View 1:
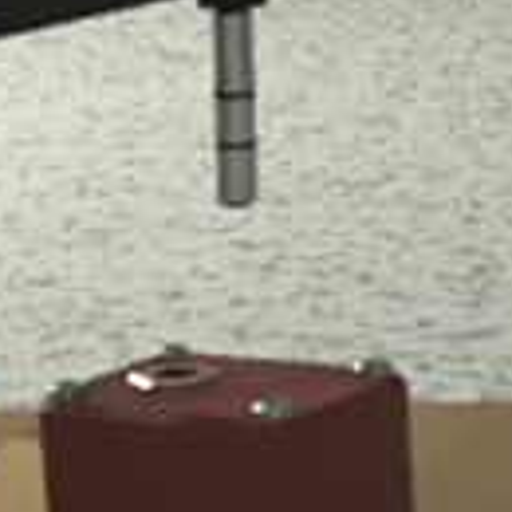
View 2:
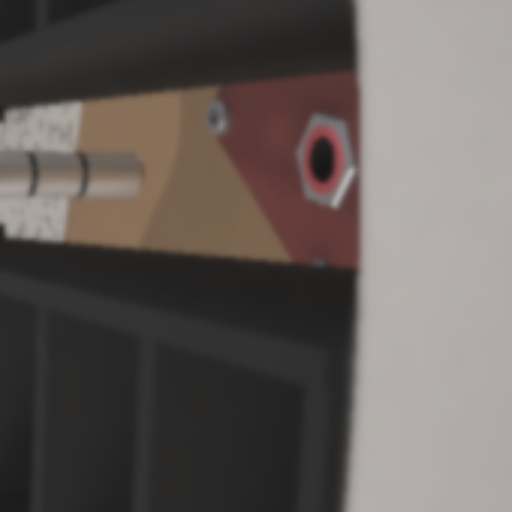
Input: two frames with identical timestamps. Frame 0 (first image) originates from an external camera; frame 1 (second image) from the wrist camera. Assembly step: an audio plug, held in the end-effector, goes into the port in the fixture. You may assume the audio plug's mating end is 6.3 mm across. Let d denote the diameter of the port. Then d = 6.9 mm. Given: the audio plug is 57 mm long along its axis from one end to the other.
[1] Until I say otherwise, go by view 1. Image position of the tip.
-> (238, 206)
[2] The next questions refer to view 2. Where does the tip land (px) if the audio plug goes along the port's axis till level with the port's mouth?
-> (278, 174)
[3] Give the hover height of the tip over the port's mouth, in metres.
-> 0.025
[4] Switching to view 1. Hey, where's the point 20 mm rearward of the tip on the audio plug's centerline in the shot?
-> (234, 73)
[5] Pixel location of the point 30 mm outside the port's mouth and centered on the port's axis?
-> (161, 179)
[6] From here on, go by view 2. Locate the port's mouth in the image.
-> (322, 159)
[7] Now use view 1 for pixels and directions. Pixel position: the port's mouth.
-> (175, 373)
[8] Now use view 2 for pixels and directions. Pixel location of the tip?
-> (137, 174)
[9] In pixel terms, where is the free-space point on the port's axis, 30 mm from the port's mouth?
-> (141, 158)
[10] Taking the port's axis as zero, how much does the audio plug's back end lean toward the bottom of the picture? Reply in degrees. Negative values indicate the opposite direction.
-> 0.1
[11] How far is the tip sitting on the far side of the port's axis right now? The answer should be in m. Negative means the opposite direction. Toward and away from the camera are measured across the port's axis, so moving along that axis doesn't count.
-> 0.011
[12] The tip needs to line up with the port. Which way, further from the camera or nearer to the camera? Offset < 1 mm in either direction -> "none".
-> nearer
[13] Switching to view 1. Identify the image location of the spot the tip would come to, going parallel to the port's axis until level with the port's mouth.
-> (248, 364)
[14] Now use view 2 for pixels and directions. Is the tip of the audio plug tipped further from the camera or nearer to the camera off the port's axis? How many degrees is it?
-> 2.0 degrees nearer
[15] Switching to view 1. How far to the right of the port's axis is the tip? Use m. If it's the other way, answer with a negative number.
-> 0.011
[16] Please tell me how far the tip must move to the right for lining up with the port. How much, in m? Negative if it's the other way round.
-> -0.011
